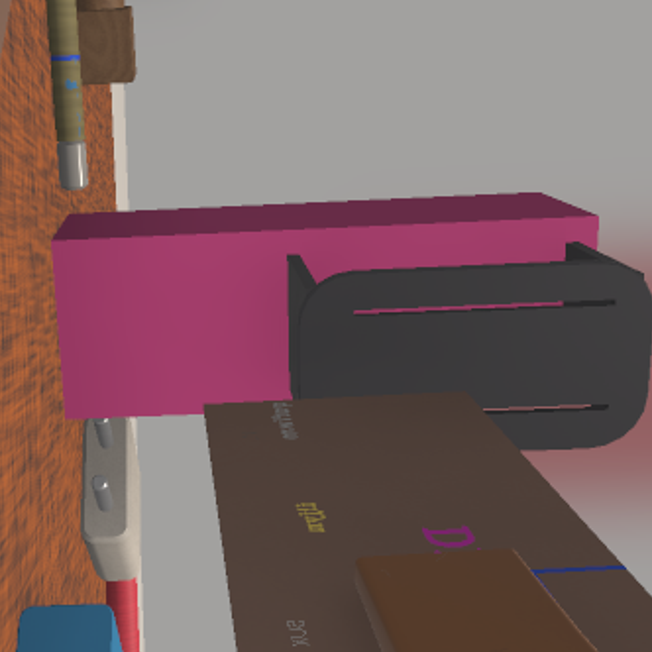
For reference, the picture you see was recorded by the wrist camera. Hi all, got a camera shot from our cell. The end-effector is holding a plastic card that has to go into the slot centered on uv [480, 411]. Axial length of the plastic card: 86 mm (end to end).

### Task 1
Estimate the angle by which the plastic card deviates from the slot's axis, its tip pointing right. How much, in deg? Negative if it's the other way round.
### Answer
-1
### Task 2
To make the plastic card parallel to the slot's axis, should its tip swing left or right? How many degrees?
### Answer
1° right
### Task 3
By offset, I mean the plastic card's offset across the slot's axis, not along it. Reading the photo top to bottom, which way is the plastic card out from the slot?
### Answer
Toward the top
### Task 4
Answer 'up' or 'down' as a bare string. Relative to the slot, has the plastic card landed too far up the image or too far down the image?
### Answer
up
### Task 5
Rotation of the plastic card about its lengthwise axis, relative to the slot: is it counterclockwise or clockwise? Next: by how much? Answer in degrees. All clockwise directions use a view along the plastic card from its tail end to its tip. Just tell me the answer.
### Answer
0°
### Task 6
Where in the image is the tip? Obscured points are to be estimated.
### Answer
(334, 399)
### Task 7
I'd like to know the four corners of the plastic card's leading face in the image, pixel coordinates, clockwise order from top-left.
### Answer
(209, 403), (458, 391), (458, 395), (209, 407)
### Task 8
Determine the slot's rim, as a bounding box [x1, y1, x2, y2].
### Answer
[358, 404, 603, 419]
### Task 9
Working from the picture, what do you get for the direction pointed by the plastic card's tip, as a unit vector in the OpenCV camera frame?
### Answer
[-0.01, -0.24, 0.97]
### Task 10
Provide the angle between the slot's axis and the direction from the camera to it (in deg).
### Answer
29
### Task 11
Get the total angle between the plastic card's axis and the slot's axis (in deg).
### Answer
1
